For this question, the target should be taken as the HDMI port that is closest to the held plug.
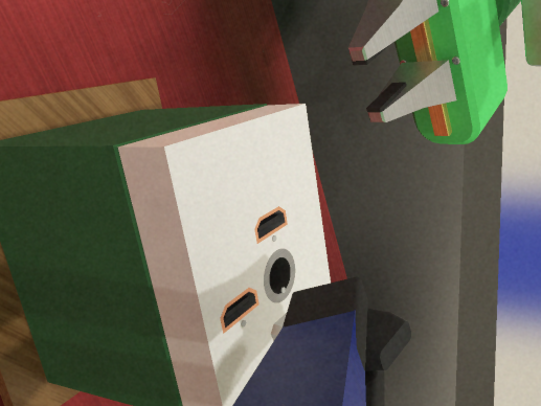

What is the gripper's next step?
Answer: Swing the held plug's tail end 3 deg up in the image and 11 deg farther from the camera, pivoting on its tip. Turn it 8 deg clockwise, as seen from its tail end. Shift the held plug 1.6 mm up in the image and 6.8 mm closer to the camera. Then slide it straight in.
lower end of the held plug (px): (286, 320)
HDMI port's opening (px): (239, 307)
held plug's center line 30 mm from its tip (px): (367, 338)
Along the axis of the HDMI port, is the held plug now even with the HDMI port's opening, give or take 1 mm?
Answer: no
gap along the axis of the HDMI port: 12.6 mm
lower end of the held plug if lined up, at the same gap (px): (274, 312)
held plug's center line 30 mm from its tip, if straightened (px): (378, 334)
